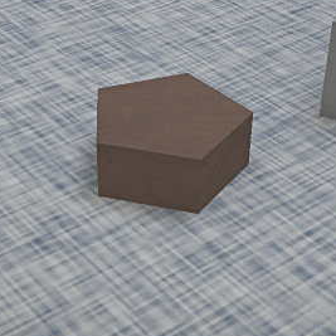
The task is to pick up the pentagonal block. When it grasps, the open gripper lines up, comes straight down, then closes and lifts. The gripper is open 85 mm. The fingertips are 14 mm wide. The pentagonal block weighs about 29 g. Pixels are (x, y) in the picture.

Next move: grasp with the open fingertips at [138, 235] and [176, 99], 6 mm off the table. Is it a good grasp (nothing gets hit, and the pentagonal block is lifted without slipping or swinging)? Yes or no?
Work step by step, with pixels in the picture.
Way in: clear.
The fingers overlap it by 16 mm from their tips.
Width at the pads: 55 mm
Once gripped, the pads press on it head-on.
Weight: about 29 g
Center of mass: [166, 139], 2 mm horizontally from the middle of where it's gripped
The pads can hold that.
Answer: Yes
